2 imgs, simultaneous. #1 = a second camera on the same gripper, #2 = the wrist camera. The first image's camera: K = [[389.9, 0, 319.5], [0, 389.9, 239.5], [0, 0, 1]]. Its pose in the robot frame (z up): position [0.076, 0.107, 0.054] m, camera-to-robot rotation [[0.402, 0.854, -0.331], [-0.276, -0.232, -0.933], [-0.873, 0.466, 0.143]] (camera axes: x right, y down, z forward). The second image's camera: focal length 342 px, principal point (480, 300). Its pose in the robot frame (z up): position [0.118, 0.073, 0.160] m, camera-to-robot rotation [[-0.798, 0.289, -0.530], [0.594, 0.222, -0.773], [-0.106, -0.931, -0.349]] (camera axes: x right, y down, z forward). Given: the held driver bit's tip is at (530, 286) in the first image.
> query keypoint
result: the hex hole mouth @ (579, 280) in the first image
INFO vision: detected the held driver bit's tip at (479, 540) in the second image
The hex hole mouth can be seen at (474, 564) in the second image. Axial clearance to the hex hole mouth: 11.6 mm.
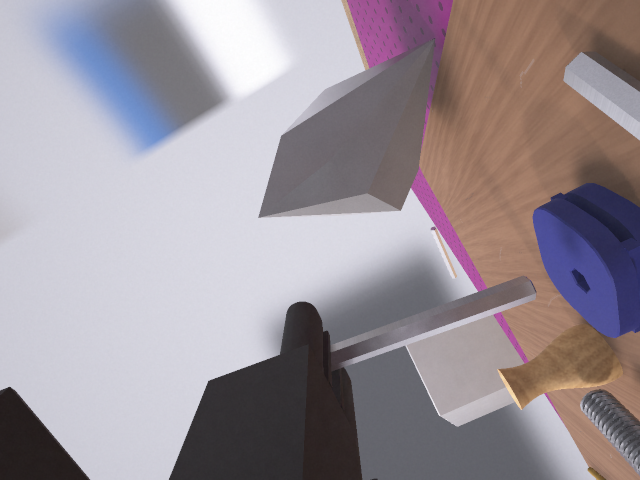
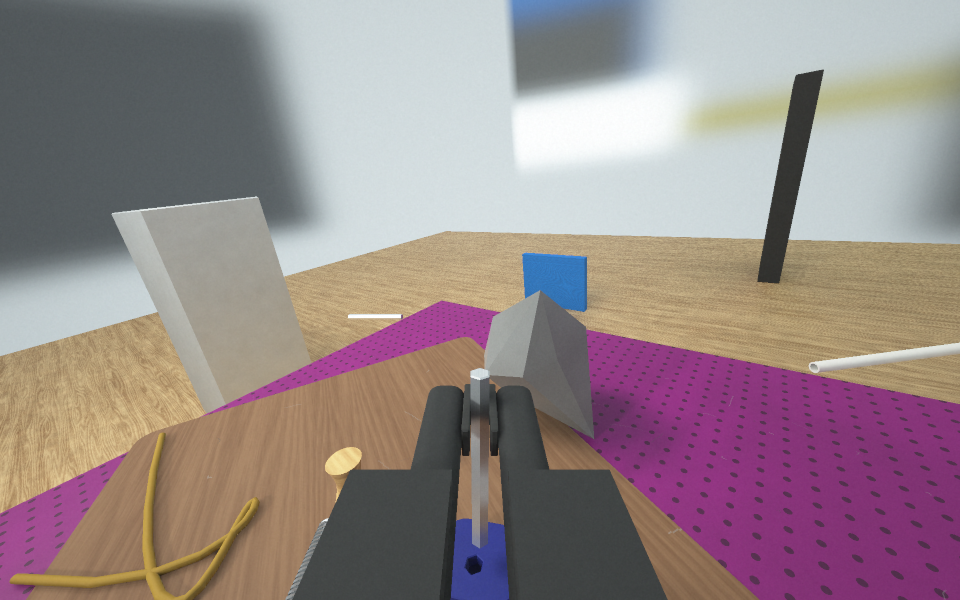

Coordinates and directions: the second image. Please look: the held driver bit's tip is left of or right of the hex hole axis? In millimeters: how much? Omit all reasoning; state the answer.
3.8 mm right
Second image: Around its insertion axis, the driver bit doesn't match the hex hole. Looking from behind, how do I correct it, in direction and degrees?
Clockwise by 14.9°
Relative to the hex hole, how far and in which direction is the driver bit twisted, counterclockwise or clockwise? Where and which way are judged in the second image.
It's twisted 14.9° counterclockwise.
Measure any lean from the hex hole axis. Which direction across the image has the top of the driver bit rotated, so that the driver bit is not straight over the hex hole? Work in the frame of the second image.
Right
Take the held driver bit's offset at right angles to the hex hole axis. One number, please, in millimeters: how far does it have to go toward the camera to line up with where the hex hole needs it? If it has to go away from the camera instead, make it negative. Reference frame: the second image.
+0.8 mm
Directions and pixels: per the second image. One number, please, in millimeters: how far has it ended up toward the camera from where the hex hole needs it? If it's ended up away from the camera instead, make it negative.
-0.8 mm
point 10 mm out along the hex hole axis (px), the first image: (543, 297)
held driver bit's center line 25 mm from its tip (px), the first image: (442, 318)
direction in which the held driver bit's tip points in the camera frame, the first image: [0.92, -0.37, -0.13]
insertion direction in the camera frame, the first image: [0.87, -0.47, -0.14]
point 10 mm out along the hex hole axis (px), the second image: (471, 547)
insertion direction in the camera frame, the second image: [0.11, 0.93, 0.35]
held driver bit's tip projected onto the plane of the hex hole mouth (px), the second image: (483, 559)
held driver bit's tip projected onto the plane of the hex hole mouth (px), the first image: (572, 267)
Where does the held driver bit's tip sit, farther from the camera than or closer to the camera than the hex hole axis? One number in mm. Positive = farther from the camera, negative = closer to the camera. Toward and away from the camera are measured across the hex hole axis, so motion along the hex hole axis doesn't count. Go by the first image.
-1.0
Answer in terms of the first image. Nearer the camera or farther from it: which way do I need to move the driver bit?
Farther from it.
